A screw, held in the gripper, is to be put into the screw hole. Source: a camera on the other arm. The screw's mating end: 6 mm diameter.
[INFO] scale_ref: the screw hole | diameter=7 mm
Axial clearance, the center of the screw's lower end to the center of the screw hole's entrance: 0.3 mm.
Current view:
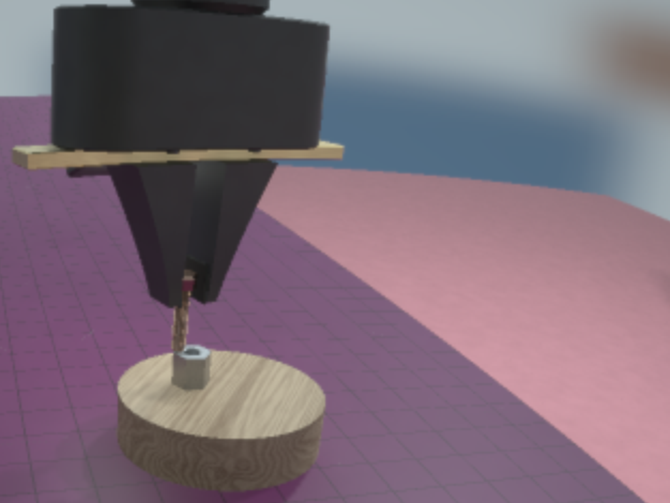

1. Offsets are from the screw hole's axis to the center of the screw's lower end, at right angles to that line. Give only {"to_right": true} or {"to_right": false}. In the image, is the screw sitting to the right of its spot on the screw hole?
{"to_right": false}

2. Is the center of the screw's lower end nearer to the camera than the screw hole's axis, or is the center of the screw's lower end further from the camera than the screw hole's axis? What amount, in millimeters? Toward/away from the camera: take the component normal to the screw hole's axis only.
Hard to tell from this view: probably between 4 mm nearer and 6 mm further. I'd look again from closer, or from another side.

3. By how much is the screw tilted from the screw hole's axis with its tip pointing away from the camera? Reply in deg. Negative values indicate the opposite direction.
3

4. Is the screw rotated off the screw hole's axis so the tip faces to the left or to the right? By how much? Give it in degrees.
Left, 1°

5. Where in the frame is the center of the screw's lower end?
(178, 349)

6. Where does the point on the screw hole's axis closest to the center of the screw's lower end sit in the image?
(192, 351)

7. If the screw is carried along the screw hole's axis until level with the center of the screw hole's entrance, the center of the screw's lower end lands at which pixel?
(178, 349)
